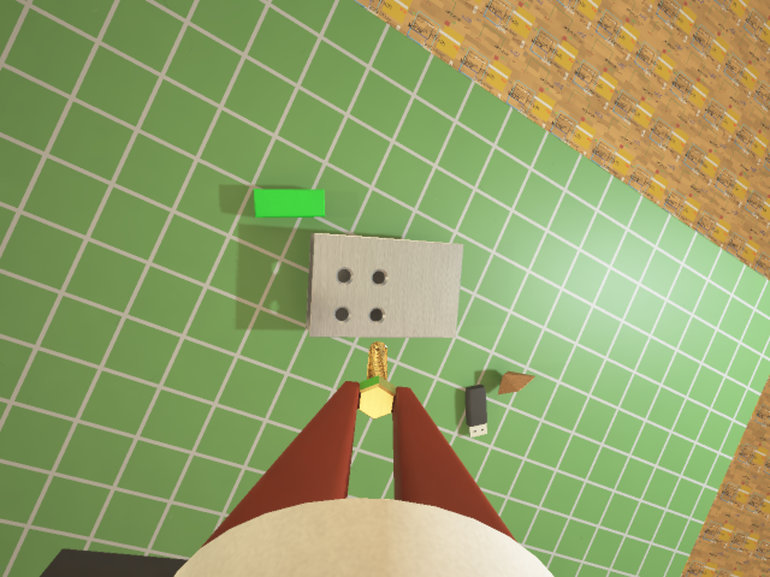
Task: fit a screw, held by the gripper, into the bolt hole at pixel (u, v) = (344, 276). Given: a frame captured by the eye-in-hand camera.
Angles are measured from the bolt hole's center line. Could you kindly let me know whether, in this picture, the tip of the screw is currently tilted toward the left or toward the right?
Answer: The tip is tilted toward the right.

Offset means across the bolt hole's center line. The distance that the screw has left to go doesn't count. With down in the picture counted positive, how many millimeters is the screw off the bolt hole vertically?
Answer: 25.7 mm

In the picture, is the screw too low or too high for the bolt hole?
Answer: It's too low in the picture.

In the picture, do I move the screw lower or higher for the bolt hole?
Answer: Move it higher in the picture.

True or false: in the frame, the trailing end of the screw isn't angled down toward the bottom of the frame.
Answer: False

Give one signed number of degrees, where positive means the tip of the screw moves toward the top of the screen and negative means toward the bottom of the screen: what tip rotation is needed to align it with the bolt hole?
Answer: -12

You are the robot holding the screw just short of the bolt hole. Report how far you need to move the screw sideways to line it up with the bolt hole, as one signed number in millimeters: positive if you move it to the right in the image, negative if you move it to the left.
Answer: -1.2 mm

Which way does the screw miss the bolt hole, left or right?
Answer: right

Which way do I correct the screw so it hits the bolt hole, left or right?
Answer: left
